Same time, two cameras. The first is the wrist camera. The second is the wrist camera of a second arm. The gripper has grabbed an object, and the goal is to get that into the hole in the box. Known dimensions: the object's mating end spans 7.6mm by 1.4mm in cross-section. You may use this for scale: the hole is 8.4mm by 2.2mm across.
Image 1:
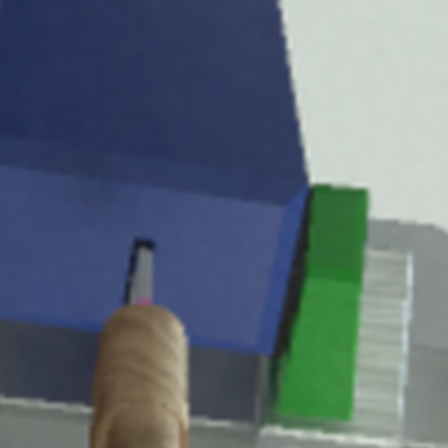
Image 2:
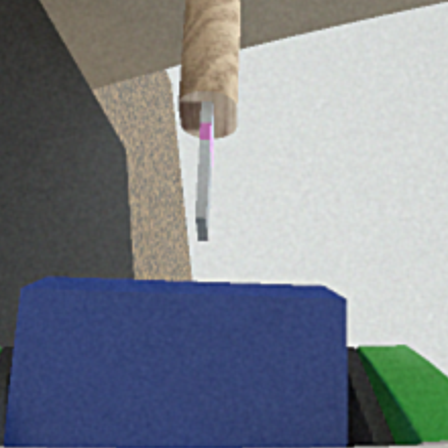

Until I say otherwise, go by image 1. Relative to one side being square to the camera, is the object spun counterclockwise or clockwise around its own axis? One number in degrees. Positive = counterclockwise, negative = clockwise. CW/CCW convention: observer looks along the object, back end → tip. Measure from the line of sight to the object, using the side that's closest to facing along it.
-8
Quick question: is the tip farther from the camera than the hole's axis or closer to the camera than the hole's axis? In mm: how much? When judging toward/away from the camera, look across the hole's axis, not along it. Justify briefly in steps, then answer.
Image 1: tip at [139, 282], hole at [138, 275]
Image 2: tip at [202, 230], hole at [201, 299]
Let g be the gap along the axis, d the offset away from image 1's camera, and s the offset to the right in image 1
s ≈ 0.1 mm
In image 1 it looks 0.6 mm out along the axis: 0.45 g + 0.89 d = 0.6
In image 2 it looks 8.7 mm out along the axis: 0.95 g + 0.31 d - 0.03 s = 8.7
Solving: g = 10.7 mm, d = -4.7 mm
Final answer: Closer, 4.7 mm
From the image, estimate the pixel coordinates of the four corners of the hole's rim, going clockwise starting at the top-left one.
[134, 238], [155, 241], [142, 312], [122, 309]
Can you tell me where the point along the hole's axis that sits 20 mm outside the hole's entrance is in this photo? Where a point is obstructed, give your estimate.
[137, 369]
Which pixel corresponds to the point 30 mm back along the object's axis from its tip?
[137, 439]
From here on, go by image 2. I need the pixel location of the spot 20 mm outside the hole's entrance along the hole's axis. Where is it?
[208, 147]
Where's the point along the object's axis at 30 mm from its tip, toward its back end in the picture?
[212, 36]
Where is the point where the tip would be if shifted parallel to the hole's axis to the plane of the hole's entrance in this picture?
[197, 311]
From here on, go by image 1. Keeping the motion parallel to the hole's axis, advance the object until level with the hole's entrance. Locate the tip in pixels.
[139, 235]
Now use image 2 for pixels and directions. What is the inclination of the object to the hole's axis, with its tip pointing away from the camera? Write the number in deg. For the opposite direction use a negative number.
0
